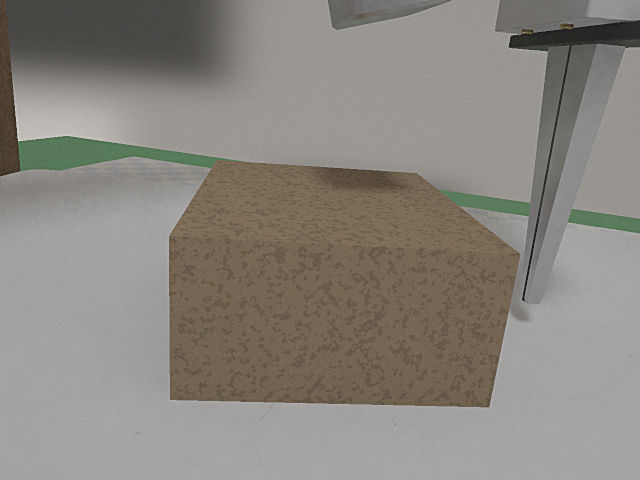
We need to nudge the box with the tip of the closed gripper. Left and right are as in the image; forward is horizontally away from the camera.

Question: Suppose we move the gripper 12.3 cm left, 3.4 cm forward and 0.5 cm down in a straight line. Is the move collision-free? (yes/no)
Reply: no
